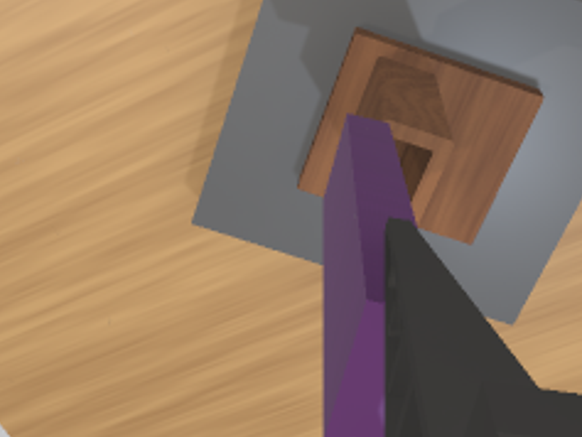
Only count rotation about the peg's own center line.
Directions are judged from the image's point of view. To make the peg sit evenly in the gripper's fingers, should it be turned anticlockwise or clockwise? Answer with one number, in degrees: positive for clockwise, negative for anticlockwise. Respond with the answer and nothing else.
-4
